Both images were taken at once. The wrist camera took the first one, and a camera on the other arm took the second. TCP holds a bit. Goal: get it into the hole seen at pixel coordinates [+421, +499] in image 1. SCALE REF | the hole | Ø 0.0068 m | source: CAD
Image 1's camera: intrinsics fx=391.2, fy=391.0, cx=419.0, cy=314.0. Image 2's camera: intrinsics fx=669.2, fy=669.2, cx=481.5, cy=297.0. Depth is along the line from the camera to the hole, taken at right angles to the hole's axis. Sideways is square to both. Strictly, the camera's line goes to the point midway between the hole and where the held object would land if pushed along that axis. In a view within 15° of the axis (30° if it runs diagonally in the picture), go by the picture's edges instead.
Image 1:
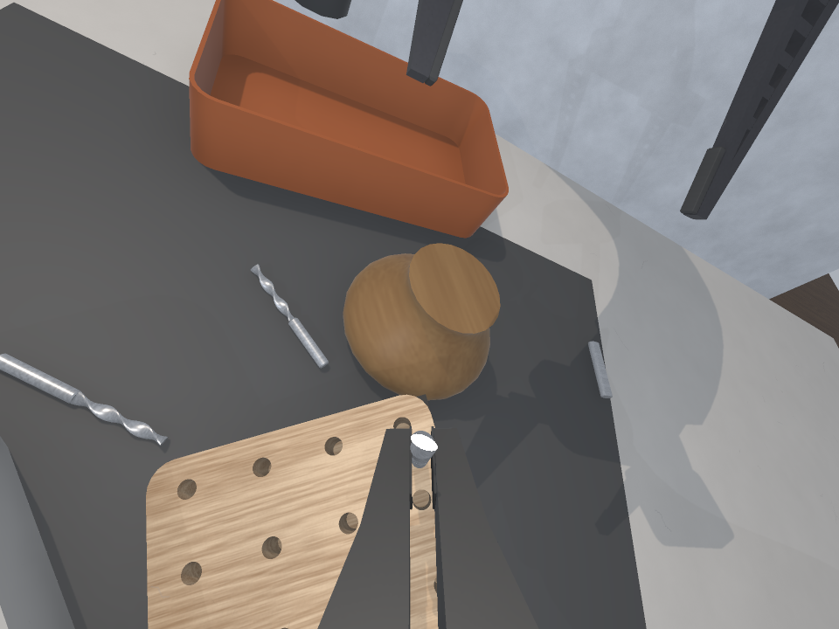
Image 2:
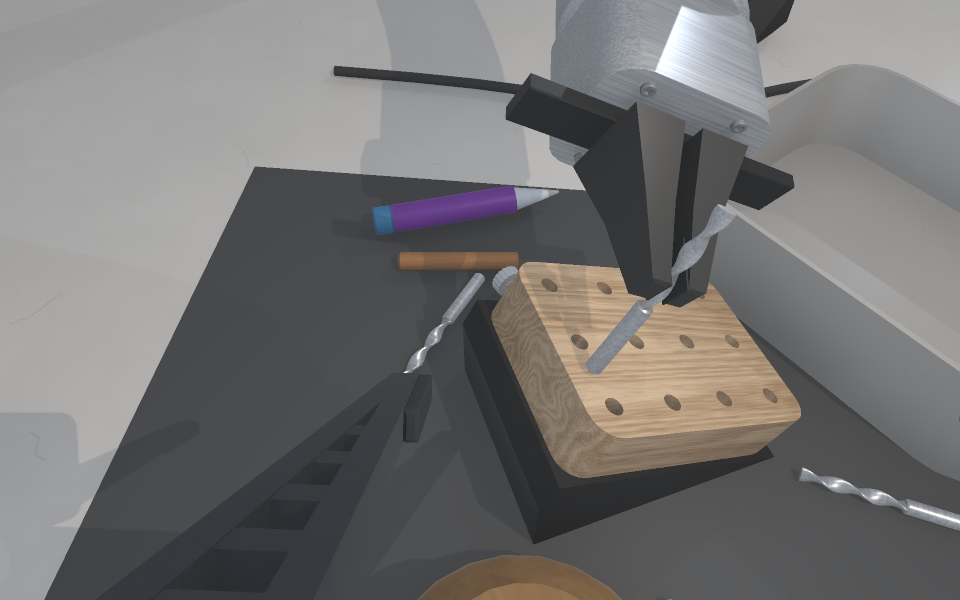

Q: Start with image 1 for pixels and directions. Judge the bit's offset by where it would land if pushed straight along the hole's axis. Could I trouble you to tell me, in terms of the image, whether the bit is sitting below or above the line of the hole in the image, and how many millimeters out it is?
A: Above, 13.3 mm
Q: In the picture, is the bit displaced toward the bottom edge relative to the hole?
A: No
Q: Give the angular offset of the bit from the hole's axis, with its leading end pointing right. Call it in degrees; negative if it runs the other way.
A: 0
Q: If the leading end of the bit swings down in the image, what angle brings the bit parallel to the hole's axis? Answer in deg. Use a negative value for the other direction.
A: 0
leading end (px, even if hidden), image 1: (419, 459)
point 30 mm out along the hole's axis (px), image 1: (423, 504)
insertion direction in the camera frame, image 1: [-0.01, 0.39, 0.92]
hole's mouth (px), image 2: (579, 341)
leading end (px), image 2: (592, 368)
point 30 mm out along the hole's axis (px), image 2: (626, 282)
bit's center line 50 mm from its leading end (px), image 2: (682, 262)
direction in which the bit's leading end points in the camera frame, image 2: [-0.41, 0.67, 0.62]
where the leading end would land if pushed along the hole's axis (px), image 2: (589, 372)
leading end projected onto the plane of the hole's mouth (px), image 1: (419, 460)
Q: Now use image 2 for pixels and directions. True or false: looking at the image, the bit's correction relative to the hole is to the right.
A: False
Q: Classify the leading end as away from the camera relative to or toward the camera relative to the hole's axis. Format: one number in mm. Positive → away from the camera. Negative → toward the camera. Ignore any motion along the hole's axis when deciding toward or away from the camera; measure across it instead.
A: -10.0
